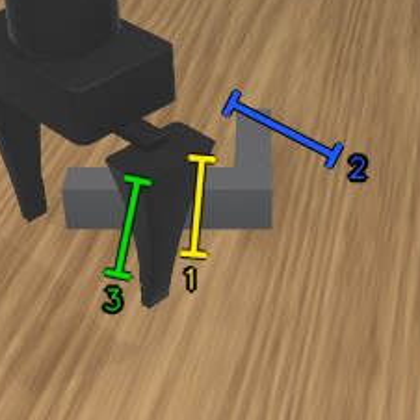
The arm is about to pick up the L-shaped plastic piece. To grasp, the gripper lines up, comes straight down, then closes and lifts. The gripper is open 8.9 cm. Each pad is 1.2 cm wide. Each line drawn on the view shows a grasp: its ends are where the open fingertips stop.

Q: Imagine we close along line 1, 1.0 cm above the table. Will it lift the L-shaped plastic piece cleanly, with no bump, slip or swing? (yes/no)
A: yes
